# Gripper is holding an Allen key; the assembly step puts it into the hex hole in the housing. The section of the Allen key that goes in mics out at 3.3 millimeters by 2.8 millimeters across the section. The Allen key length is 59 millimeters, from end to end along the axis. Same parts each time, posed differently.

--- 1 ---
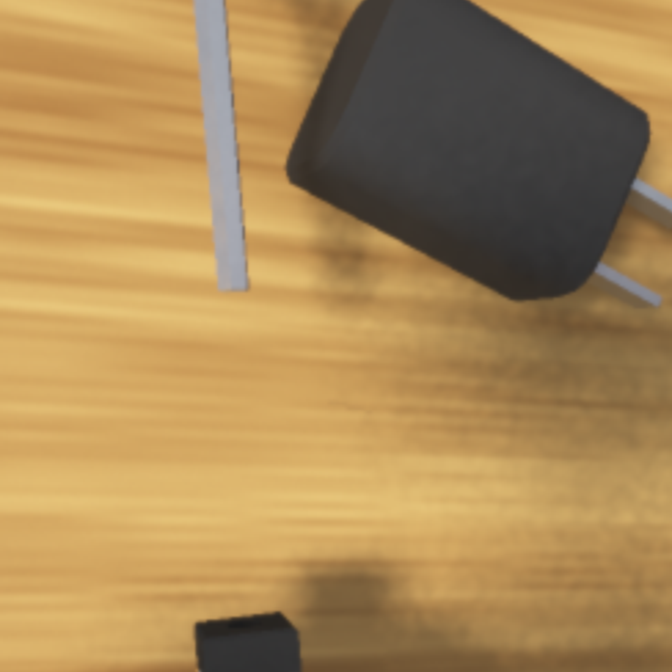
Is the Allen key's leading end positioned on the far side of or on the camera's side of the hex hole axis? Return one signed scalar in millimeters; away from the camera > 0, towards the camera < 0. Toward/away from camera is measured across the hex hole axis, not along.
-3

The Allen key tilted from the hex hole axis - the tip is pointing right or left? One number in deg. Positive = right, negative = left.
0

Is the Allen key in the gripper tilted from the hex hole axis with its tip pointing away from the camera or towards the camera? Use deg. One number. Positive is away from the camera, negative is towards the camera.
0

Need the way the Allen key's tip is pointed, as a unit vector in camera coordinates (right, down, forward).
[0.07, 0.99, 0.09]

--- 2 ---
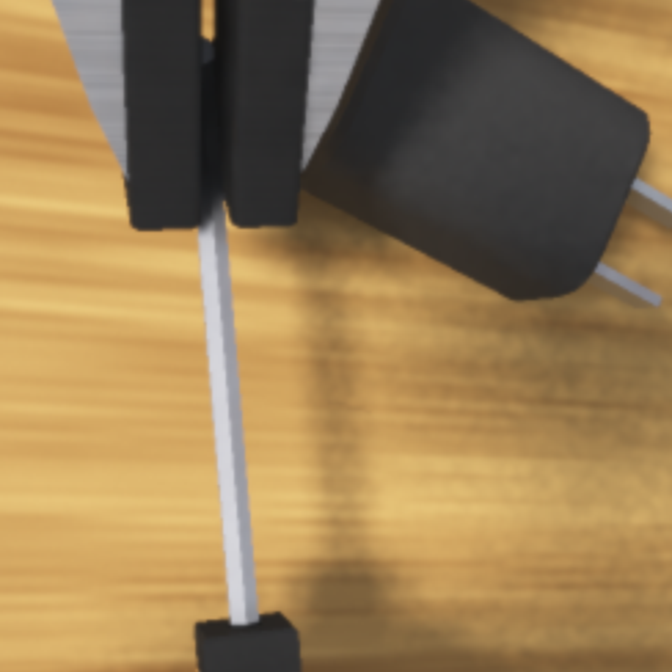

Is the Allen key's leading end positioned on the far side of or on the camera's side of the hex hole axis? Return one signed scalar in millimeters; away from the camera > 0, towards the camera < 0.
0

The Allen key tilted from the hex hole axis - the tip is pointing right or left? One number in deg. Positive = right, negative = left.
0

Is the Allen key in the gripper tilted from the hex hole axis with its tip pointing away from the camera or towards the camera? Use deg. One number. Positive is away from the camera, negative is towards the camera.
0

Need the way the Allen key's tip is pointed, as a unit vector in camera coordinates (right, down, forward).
[0.06, 0.99, 0.10]

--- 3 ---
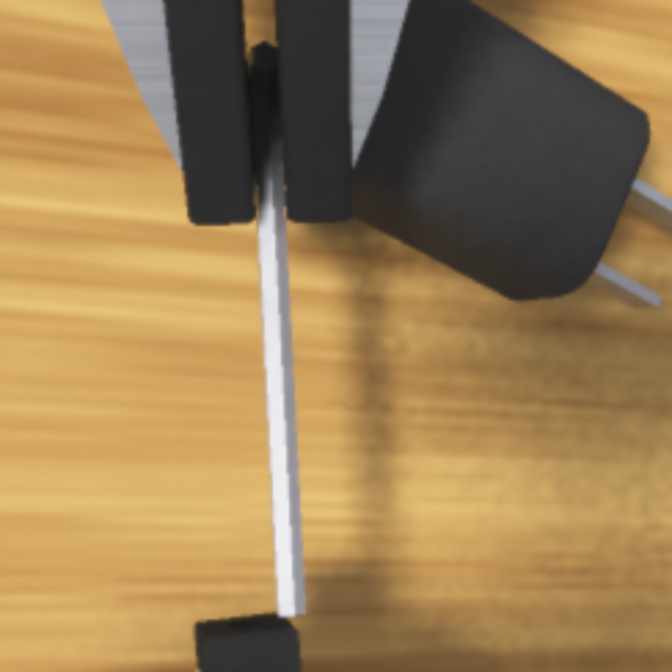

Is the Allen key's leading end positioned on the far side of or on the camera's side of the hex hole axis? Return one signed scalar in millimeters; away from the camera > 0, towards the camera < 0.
2

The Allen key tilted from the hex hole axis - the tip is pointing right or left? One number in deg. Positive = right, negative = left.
-2

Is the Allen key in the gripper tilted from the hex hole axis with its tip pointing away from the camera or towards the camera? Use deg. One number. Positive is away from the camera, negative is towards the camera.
-2

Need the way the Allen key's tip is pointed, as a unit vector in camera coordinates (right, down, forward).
[0.04, 1.00, 0.06]

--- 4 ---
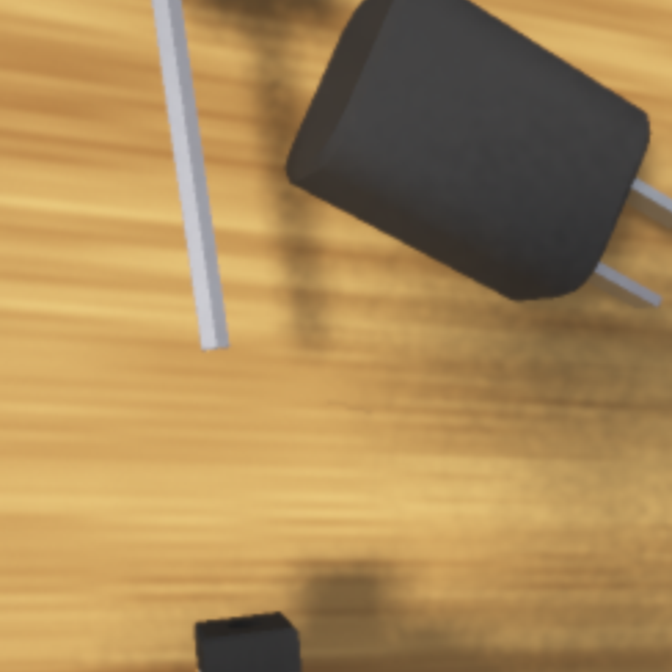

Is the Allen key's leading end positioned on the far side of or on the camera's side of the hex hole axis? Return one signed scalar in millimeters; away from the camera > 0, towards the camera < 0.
4

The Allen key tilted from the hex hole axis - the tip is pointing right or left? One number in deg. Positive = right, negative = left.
3

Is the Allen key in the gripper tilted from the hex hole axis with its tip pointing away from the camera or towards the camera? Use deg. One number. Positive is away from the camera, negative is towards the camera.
0

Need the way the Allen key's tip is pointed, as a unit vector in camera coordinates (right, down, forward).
[0.12, 0.99, 0.11]
